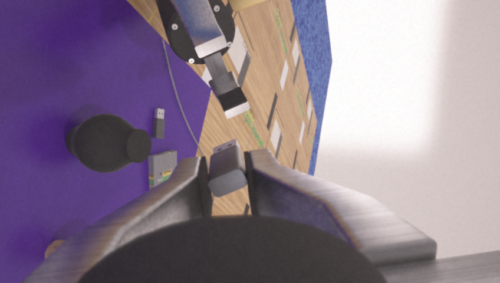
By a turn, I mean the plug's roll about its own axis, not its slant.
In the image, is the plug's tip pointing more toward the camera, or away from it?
Away
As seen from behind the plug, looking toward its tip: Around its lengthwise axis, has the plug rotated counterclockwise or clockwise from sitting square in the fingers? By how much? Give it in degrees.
Counterclockwise, 17°
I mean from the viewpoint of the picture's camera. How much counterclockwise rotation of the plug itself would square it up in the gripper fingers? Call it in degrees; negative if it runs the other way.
-17
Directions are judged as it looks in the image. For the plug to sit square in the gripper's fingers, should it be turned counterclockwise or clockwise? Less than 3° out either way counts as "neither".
Clockwise
